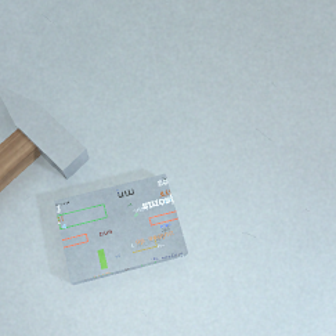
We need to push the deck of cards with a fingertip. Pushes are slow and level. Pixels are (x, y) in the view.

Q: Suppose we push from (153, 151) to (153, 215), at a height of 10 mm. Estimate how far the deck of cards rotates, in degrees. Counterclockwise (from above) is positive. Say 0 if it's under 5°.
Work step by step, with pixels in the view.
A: In the view, it goes mostly down.
The center of mass is at (120, 228).
The push's line passes right of the center of mass.
Pushing down, right of the center of mass, turns it clockwise.
Answer: -29
